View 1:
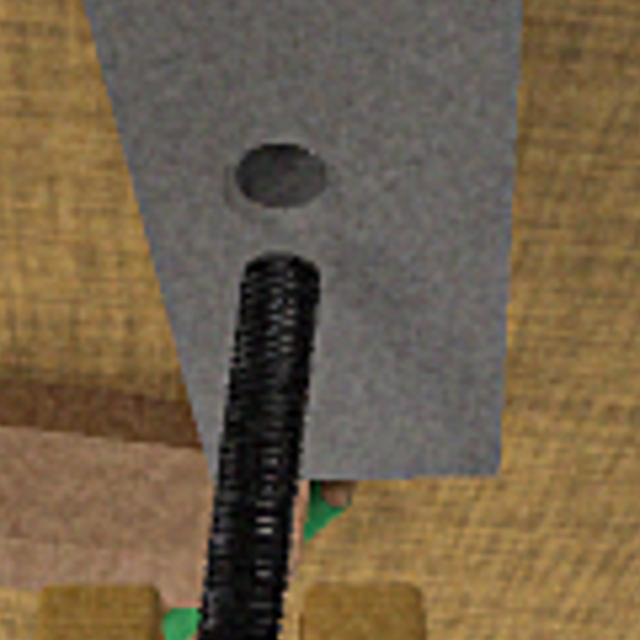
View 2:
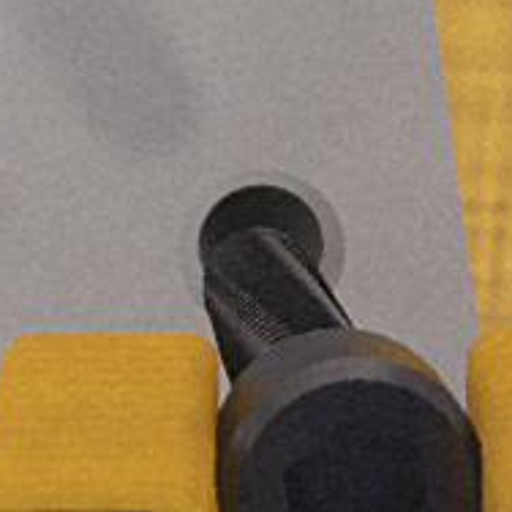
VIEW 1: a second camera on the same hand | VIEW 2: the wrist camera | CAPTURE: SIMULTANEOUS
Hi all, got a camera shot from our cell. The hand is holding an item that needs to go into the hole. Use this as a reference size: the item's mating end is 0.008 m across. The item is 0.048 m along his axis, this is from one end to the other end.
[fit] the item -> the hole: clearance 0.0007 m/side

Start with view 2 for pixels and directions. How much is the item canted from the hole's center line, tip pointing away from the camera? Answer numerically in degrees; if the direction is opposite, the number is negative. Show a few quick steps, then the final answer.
Tip at (258, 282)
30 mm back along its center line: (310, 395)
If it were straight, that would be at (278, 457)
The difference has a component of 56.0 px toward the camera
At about 17.69 px/mm, that's 56.0 / 17.69 = 3.2 mm
Its back end leans asin(3.2 / 30) = 6° that way, so its tip points away from the camera
Answer: 6

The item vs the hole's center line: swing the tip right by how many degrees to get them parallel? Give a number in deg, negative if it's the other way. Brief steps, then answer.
Tip at (258, 282)
30 mm back along its center line: (310, 395)
If it were straight, that would be at (278, 457)
The difference has a component of 38.8 px right
At about 18.66 px/mm, that's 38.8 / 18.66 = 2.1 mm
Its back end leans asin(2.1 / 30) = 4° that way, so its tip points left
Answer: 4

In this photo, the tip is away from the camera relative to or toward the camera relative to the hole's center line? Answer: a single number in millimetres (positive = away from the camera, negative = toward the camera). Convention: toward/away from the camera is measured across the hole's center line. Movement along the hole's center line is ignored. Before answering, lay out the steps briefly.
View 2: tip at (258, 282), hole at (261, 251)
View 1: tip at (282, 273), hole at (281, 188)
Let g be the gap along the axis, d the offset away from view 2's camera, and s the offset to the right in view 2
s ≈ -0.5 mm
In view 2 it looks 2.1 mm out along the axis: 0.3 g + 0.95 d = 2.1
In view 1 it looks 7.9 mm out along the axis: 0.74 g - 0.67 d + 0.07 s = 7.9
Solving: g = 9.9 mm, d = -0.9 mm
Answer: -0.9
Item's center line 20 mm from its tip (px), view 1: (260, 457)
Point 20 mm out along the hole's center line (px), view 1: (272, 352)
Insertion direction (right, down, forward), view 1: [0.06, -0.91, 0.40]
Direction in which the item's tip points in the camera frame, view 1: [0.12, -0.95, 0.30]
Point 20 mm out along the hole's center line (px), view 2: (273, 345)
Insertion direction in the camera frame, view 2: [-0.05, -0.17, 0.98]
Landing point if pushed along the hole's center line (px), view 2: (253, 240)
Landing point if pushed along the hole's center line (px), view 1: (286, 194)
